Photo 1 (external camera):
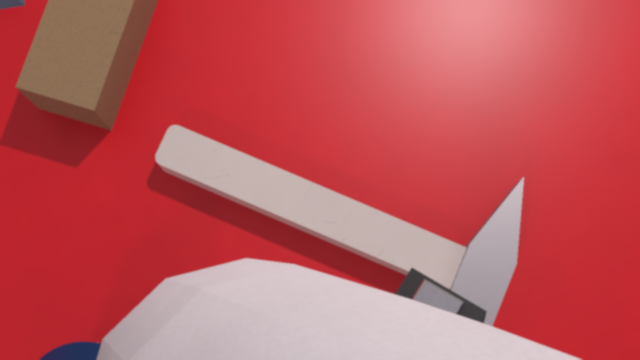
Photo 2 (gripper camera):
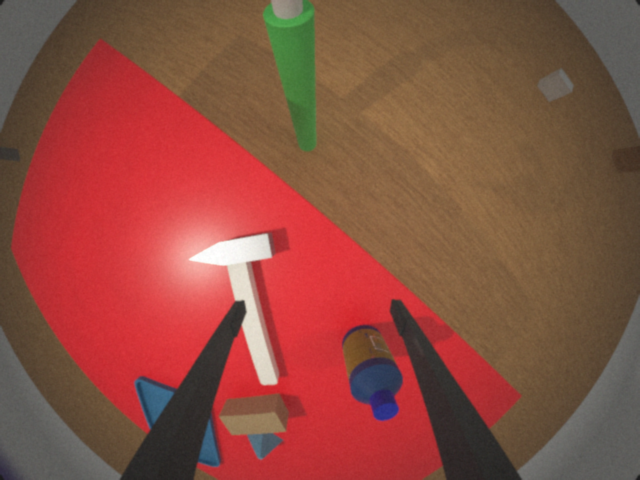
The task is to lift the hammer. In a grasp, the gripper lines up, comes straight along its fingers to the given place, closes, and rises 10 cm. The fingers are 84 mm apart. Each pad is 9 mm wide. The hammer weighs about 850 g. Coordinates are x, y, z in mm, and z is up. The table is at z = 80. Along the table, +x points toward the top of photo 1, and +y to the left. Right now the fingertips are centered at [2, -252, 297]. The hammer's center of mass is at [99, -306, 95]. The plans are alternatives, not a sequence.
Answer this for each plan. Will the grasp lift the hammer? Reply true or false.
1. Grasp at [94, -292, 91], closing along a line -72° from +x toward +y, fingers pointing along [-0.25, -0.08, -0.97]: false
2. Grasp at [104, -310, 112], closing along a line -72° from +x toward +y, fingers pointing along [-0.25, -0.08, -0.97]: false
